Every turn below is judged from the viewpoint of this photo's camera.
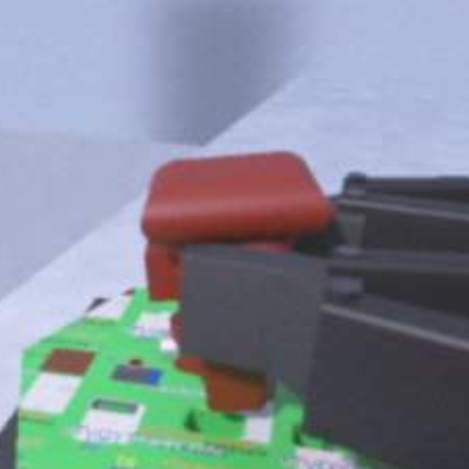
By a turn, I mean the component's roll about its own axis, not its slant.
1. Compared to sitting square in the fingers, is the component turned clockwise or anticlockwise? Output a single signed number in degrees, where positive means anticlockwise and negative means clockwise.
13
